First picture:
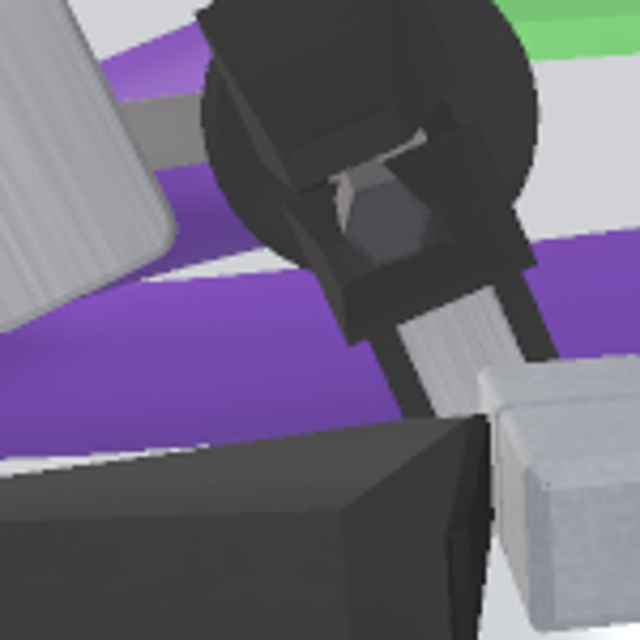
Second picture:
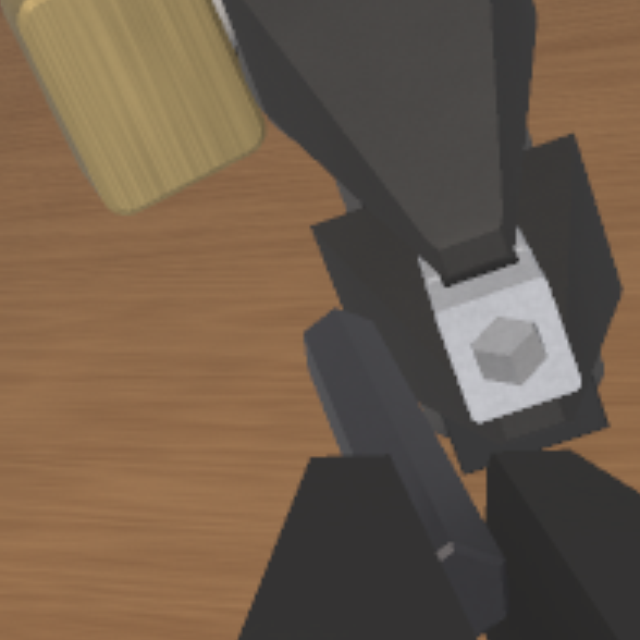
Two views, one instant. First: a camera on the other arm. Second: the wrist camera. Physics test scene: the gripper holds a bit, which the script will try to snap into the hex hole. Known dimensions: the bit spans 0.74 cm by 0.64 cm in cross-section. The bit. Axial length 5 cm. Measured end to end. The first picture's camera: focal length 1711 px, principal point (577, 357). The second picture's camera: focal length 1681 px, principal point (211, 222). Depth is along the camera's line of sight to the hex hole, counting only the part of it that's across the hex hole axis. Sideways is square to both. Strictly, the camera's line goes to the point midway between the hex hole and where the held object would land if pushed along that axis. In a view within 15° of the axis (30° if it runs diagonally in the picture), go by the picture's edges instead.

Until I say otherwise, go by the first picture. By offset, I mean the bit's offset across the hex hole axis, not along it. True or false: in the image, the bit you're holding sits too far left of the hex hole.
True
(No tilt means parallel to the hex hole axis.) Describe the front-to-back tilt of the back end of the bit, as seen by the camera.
Leaning away from the camera
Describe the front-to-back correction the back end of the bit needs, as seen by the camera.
Leaning toward the camera
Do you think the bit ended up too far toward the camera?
Yes
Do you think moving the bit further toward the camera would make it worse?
Yes
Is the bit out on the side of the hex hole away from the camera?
No
